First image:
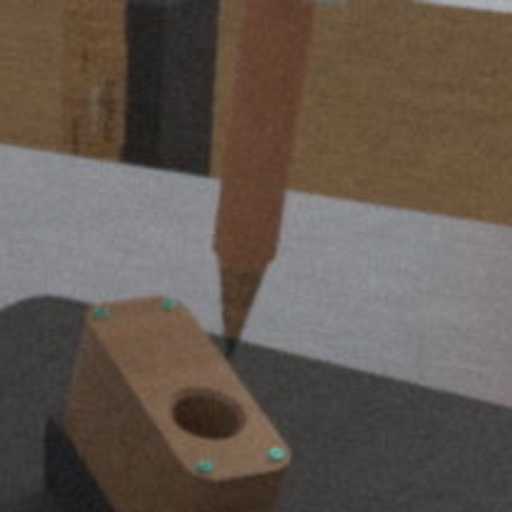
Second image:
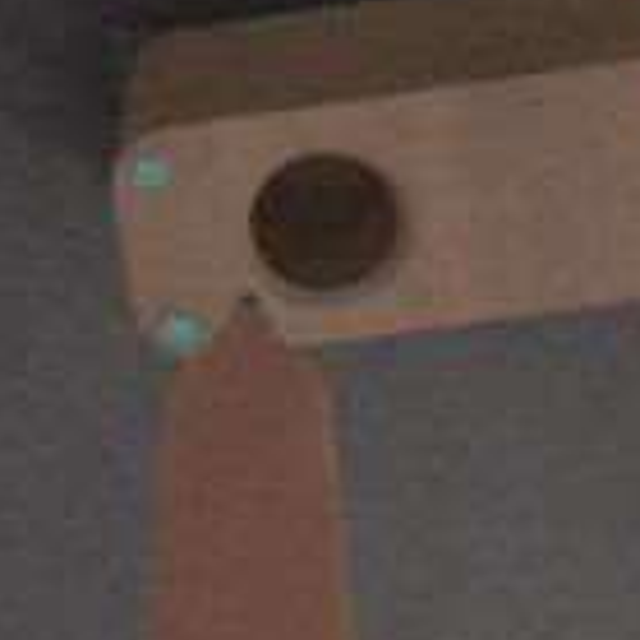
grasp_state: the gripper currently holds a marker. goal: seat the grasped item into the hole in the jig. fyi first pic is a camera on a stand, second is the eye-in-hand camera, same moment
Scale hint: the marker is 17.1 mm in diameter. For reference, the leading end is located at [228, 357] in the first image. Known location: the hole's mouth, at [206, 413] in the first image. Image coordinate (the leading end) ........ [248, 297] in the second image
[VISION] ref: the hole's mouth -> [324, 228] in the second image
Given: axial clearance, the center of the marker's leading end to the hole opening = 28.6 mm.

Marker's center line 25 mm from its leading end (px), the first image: [239, 284]
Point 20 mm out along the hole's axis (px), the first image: [221, 358]
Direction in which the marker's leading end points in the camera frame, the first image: [-0.08, 0.70, 0.71]
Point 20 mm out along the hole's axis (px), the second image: [329, 290]
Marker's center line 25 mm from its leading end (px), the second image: [248, 373]
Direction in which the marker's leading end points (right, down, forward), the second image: [0.00, -0.28, 0.96]
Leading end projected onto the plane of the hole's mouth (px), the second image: [249, 207]
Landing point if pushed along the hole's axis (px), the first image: [207, 436]

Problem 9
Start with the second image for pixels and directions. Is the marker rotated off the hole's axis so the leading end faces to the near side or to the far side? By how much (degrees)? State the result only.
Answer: 6 degrees to the far side

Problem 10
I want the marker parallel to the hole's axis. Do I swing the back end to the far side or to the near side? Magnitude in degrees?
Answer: 6 degrees to the far side

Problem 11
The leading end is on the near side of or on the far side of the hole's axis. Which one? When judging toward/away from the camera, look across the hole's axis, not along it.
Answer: Near side

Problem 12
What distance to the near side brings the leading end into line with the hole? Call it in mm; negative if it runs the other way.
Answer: -3.4
